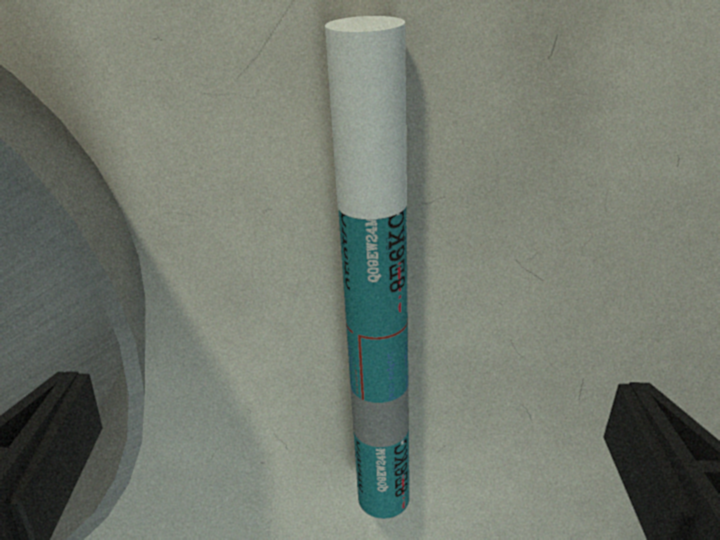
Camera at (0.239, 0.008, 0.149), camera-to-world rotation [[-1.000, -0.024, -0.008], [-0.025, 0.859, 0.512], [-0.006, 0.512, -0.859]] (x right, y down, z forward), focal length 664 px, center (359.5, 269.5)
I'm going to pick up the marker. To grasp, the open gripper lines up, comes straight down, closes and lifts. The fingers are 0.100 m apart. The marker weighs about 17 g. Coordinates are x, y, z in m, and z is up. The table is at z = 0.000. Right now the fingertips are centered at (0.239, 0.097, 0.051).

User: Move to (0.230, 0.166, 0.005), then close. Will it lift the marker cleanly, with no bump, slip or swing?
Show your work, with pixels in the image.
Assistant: Open fingertips: (215, 468) and (540, 474)
Their height above the table: 0.005 m
Way in: clear.
The fingers overlap it by 0.011 m from their tips.
Width at the pads: 0.016 m
Once gripped, the pads press on it head-on.
Weight: about 17 g
Center of mass: (376, 309), 0.062 m horizontally from the middle of where it's gripped
The pads can hold that.
Answer: Yes

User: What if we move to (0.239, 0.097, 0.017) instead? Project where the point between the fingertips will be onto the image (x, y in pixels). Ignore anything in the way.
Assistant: (355, 308)

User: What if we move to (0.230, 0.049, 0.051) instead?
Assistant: (414, 176)
